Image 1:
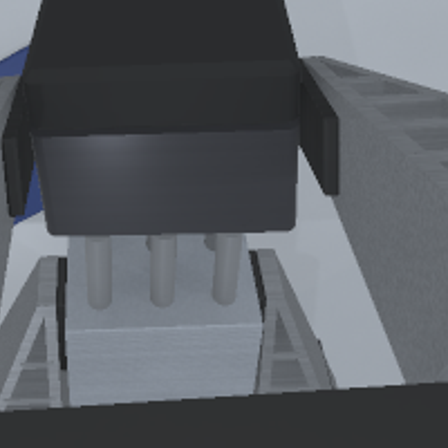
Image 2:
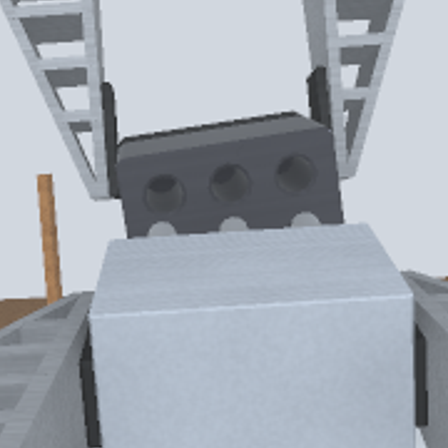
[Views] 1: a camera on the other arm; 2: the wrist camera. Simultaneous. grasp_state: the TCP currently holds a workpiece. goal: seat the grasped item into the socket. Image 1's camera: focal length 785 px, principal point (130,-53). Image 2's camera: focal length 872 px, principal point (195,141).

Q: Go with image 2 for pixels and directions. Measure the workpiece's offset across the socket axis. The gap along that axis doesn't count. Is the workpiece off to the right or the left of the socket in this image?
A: The left
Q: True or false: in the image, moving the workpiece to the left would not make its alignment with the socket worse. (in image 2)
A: False
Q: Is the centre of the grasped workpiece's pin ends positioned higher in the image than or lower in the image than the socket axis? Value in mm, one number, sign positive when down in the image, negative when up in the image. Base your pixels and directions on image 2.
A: 5.4
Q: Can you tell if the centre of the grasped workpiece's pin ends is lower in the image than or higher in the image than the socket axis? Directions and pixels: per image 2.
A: Lower
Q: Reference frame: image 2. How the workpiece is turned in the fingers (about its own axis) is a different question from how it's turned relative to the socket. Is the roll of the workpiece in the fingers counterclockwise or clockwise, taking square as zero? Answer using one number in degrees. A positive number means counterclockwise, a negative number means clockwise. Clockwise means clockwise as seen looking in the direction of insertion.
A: 0
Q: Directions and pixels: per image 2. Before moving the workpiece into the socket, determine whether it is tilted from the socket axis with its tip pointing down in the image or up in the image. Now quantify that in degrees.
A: Up, 5 degrees
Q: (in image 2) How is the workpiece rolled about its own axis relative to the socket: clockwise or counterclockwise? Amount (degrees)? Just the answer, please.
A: Clockwise, 4 degrees
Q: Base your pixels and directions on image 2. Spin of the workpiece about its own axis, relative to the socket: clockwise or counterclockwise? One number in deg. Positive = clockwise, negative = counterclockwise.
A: 4
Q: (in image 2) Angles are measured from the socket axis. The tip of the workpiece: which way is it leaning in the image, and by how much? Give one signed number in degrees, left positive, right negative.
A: -4°
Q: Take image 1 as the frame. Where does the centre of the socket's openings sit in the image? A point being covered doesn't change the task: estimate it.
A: (169,173)
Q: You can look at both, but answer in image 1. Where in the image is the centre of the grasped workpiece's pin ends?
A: (162,202)
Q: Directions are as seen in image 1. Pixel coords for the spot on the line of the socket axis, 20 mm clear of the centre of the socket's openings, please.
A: (175,254)
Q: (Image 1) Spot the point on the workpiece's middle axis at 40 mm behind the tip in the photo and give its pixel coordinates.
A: (157,329)
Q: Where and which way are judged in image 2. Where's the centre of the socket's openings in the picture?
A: (234,217)
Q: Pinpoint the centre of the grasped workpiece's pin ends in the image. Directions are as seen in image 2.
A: (235,264)
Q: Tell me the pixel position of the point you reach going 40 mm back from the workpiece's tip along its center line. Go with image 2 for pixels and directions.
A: (252,378)
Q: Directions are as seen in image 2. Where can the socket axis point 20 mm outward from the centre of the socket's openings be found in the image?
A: (249,244)
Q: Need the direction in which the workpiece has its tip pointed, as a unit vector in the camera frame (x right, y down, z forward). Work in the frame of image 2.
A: [-0.01, -0.21, 0.98]
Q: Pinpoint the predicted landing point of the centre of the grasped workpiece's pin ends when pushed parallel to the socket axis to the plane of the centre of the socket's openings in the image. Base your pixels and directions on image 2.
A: (228,246)
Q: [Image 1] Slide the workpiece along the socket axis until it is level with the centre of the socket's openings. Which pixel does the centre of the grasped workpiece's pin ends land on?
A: (158,152)
